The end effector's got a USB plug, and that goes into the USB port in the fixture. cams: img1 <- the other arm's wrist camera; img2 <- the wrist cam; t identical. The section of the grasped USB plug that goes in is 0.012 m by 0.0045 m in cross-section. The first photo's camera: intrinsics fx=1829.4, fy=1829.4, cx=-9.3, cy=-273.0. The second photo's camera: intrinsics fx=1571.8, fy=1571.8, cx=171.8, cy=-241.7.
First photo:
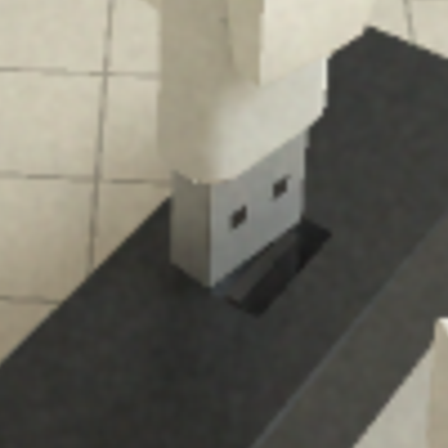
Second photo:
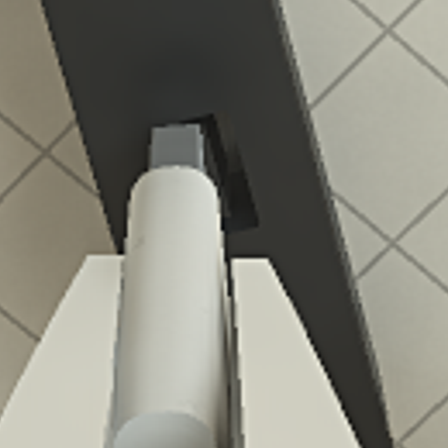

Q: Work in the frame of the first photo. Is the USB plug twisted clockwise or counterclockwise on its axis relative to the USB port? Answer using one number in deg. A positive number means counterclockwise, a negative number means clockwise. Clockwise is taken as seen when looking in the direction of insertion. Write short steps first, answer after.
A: Across its tip, its midline runs from (216, 227) to (256, 254)
Matched to the USB port, that would run from (213, 229) to (258, 252)
So it's rolled about 9° clockwise
Answer: -9
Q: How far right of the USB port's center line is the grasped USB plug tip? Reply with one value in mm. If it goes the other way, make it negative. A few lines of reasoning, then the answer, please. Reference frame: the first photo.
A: Tip at (236, 241), USB port at (272, 262)
Gap along the axis ≈ 0.2 mm
Pushed straight in, it lands at (236, 242)
Its miss has a component of 37.4 px left
Scale that way ≈ 11.98 px/mm
Offset = 37.4 / 11.98 = 3.1 mm
Answer: -3.1
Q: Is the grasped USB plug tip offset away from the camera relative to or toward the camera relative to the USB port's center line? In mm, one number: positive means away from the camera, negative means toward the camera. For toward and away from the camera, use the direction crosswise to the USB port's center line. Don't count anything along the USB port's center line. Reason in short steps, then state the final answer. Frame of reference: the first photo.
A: The first photo: tip at (236, 241), USB port at (272, 262)
The second photo: tip at (182, 183), USB port at (219, 174)
Let g be the gap along the axis, d the offset away from the first photo's camera, and s the offset to the right in the first photo
s ≈ -3.1 mm
In the first photo it looks 1.4 mm out along the axis: 0.72 g + 0.69 d + 0.01 s = 1.4
In the second photo it looks 0.7 mm out along the axis: 0.46 g - 0.66 d - 0.6 s = 0.7
Solving: g = 0.2 mm, d = 1.9 mm
Answer: +1.9
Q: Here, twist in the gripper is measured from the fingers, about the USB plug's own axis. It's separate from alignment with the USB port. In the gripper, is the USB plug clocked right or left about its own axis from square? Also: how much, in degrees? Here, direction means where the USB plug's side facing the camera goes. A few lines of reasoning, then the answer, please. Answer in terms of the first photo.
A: Across its tip, its midline runs from (216, 227) to (256, 254)
Square in the fingers, that would run from (218, 226) to (254, 256)
So it's rolled about 7° right
Answer: Right, 7°
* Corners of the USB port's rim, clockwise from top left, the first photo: (285, 209), (334, 233), (258, 318), (208, 292)
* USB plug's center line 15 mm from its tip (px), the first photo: (242, 101)
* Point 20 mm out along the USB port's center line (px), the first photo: (284, 72)
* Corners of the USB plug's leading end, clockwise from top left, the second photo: (151, 126), (199, 122), (212, 240), (164, 244)
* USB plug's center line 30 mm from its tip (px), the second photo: (175, 372)
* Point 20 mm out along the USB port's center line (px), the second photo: (223, 290)
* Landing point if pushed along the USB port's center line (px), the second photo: (182, 182)
